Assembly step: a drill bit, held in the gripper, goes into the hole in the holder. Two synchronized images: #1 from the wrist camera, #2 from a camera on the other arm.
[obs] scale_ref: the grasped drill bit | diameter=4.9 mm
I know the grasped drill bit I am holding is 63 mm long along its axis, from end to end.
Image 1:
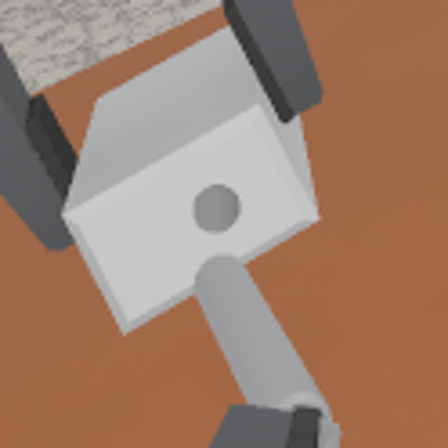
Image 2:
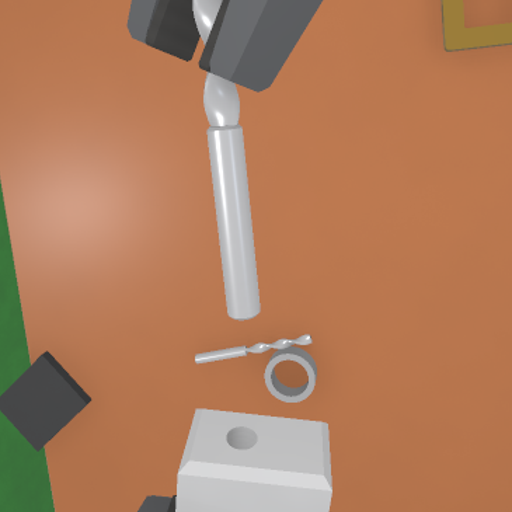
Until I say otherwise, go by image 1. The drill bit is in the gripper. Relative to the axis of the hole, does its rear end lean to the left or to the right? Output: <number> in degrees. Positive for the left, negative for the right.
-12
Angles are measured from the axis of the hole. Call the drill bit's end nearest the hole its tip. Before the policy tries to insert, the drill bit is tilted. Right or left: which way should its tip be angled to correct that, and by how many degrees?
Right, 12 degrees
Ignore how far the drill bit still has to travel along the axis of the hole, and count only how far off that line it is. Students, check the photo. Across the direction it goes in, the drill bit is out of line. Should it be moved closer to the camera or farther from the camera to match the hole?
Farther
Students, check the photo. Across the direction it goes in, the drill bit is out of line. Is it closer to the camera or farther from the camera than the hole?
Closer
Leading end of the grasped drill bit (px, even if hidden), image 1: (219, 279)
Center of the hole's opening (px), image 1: (216, 208)
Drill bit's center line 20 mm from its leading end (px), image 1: (272, 378)
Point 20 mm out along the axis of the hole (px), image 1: (216, 286)
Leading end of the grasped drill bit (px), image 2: (244, 314)
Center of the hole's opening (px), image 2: (241, 437)
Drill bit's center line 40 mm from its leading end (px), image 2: (214, 39)
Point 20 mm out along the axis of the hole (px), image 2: (252, 332)
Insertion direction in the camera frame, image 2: [-0.10, 0.95, 0.29]
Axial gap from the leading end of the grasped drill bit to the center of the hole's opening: 24.2 mm
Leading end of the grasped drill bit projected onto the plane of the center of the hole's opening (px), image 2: (232, 445)
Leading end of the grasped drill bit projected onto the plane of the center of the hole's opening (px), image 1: (219, 186)
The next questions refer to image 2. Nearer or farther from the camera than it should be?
nearer
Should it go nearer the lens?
No
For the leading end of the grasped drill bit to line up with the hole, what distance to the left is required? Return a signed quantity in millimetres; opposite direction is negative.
-1.4
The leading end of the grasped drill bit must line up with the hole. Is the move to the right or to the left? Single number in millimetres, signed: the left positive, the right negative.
-1.4
